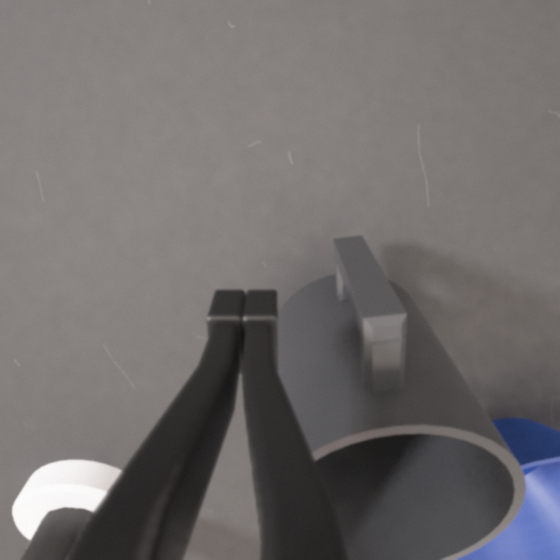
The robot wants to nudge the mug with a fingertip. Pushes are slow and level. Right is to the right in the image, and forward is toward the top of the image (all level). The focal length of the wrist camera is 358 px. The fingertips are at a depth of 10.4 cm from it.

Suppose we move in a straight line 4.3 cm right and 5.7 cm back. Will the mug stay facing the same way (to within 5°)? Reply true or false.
true
